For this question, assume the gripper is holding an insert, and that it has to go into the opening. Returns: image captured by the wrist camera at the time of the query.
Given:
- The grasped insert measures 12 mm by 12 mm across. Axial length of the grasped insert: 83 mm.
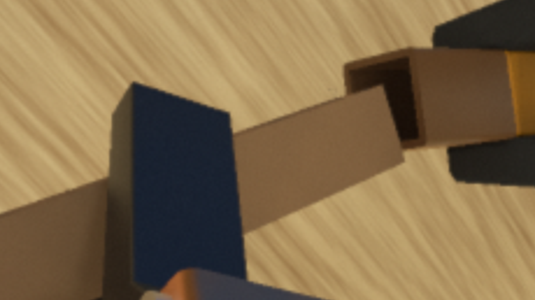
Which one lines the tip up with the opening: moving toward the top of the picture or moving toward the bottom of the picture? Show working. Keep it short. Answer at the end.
Tip at [367, 129], opening at [383, 103]
Gap along the axis ≈ 4.4 mm
Pushed straight in, it lands at [386, 128]
Its miss has a component of 25.1 px toward the bottom of the picture
Scale that way ≈ 6.38 px/mm
Offset = 25.1 / 6.38 = 3.9 mm
Answer: Up

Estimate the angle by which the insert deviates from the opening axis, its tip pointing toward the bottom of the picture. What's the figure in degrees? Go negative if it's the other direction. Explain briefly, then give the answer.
Tip at [367, 129]
50 mm back along its center line: [93, 236]
If it were straight, that would be at [81, 149]
The difference has a component of 88.3 px toward the bottom of the picture
At about 8.41 px/mm, that's 88.3 / 8.41 = 10.5 mm
Its rear end leans asin(10.5 / 50) = 12° that way, so its tip points toward the top of the picture
Answer: -12

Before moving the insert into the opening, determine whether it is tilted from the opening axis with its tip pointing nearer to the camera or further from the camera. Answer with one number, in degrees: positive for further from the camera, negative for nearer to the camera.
0

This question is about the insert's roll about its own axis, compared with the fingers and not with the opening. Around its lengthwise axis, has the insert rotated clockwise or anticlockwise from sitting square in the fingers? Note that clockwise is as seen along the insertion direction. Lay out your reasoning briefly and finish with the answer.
Across its tip, its midline runs from [357, 95] to [378, 163]
Square in the fingers, that would run from [346, 102] to [388, 157]
So it's rolled about 27° clockwise
Answer: Clockwise

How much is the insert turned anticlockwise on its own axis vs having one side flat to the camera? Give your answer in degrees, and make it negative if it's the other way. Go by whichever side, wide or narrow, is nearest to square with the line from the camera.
-6

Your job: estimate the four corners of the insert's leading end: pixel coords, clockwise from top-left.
[332, 101], [382, 87], [404, 158], [353, 168]

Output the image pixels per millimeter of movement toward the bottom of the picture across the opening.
6.4

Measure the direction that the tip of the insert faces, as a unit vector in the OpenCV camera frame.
[0.77, -0.25, 0.59]

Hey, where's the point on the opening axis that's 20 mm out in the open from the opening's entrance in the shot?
[290, 106]
